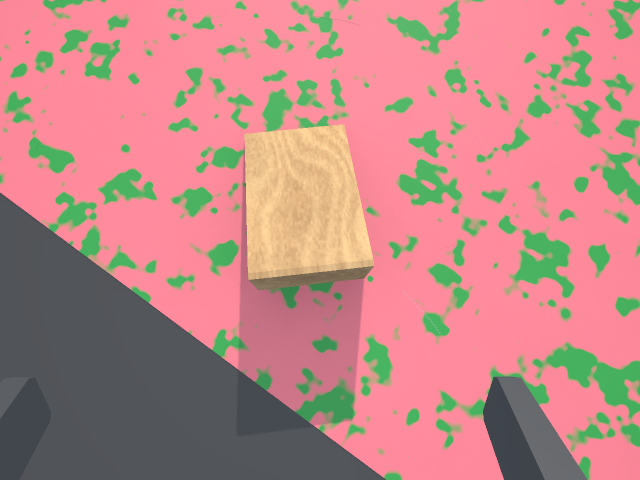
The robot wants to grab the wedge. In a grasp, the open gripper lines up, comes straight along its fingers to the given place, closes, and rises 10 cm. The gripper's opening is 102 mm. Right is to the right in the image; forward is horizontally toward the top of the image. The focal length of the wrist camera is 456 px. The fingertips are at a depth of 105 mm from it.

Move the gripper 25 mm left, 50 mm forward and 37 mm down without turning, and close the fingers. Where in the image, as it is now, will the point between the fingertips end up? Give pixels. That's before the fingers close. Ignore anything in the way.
(205, 224)

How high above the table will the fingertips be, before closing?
13 mm

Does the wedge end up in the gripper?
No.
